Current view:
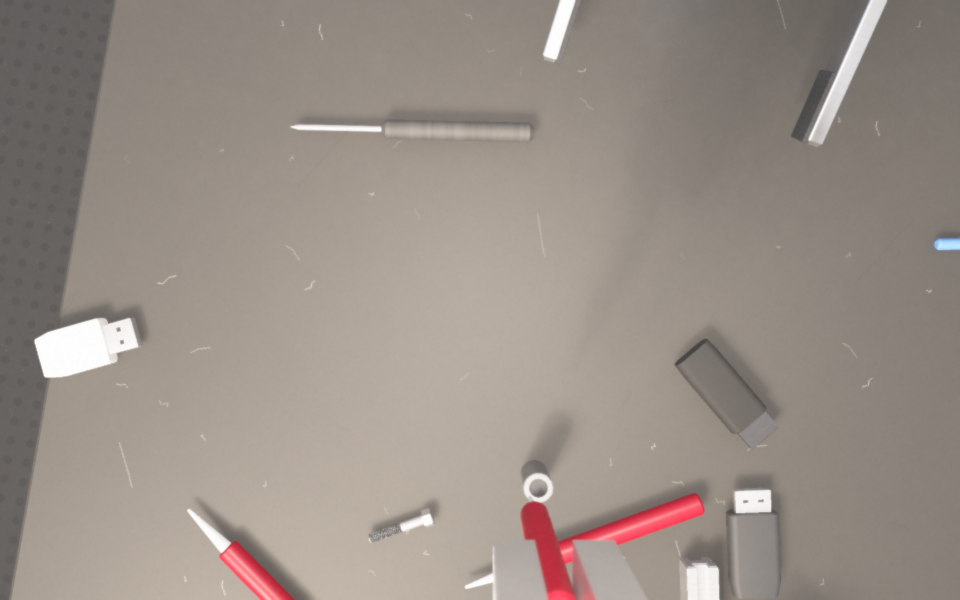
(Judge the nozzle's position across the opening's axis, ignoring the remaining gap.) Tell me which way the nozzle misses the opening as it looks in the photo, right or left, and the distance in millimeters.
Left, 4.6 millimeters
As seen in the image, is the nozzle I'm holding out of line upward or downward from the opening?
upward
